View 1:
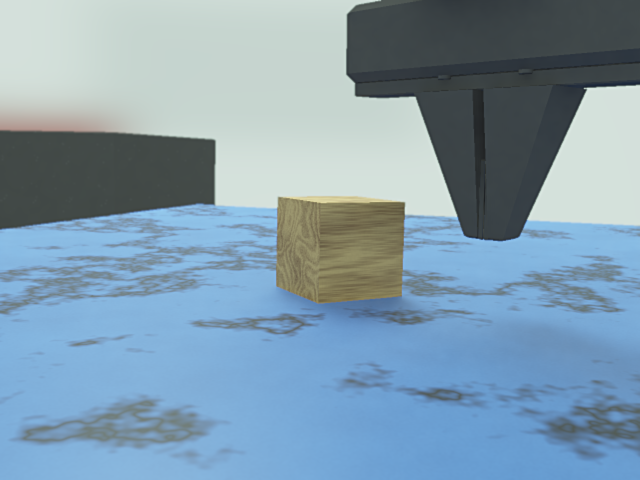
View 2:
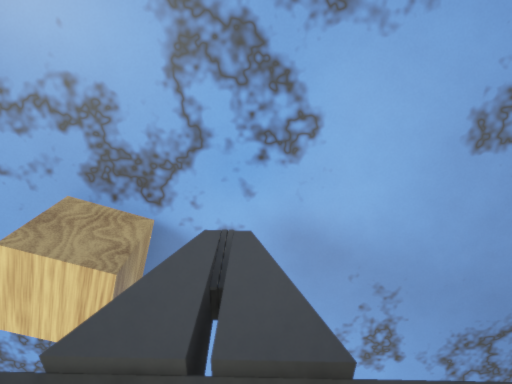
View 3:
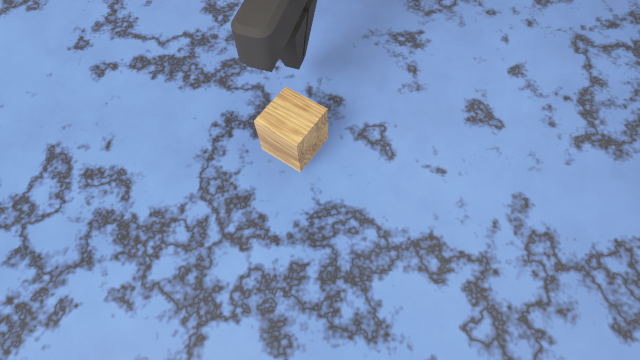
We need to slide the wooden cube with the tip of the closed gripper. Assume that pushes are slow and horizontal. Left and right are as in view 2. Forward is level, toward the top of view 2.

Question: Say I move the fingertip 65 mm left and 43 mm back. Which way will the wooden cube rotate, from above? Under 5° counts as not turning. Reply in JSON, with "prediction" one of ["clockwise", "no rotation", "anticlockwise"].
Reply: {"prediction": "clockwise"}

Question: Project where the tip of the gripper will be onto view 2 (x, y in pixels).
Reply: (82, 326)

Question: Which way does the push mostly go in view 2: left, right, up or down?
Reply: left

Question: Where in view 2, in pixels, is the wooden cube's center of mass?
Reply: (84, 268)

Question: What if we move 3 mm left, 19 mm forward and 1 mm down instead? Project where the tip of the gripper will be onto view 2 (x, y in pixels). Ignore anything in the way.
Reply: (219, 196)

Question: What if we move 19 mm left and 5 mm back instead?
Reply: (180, 254)
